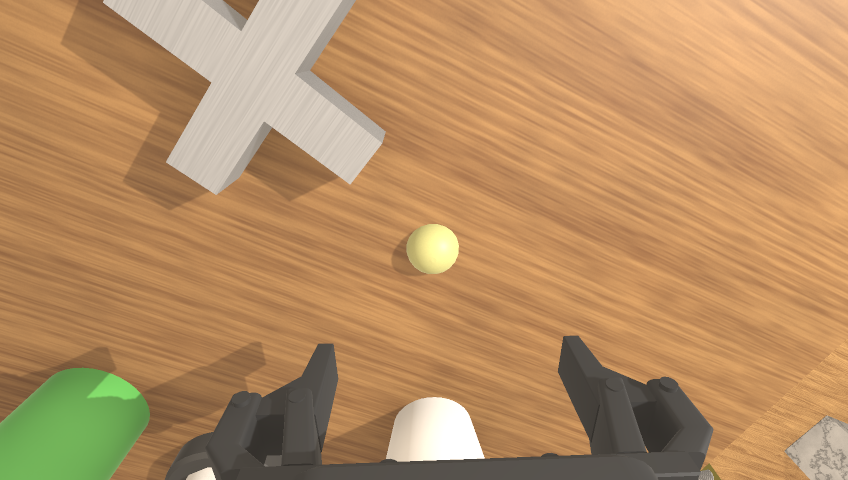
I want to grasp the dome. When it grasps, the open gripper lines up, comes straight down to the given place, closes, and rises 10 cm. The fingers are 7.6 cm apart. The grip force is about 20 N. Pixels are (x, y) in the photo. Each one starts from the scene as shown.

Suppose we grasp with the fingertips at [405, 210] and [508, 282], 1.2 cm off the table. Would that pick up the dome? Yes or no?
No

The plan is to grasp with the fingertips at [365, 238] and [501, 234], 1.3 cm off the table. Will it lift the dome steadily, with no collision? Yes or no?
No
